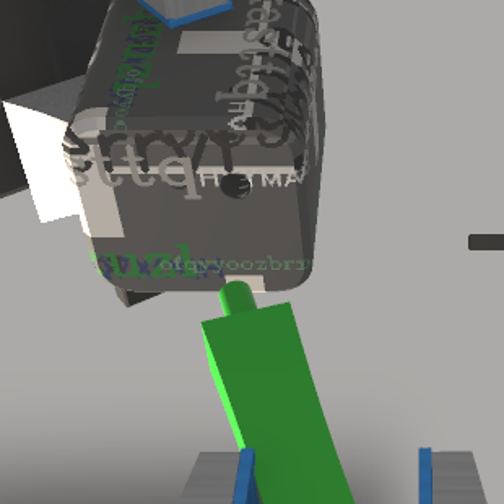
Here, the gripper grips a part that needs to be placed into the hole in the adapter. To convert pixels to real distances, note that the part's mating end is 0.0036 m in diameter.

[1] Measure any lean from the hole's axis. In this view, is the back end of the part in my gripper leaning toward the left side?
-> No

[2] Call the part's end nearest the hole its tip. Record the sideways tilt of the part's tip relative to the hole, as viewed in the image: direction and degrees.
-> Left, 19°

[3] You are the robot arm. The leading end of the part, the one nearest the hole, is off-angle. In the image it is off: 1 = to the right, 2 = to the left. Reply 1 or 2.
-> 2

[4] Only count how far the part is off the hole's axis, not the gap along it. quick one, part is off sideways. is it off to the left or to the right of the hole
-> to the right

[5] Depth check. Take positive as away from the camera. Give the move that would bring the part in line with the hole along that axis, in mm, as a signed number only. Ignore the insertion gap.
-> +3
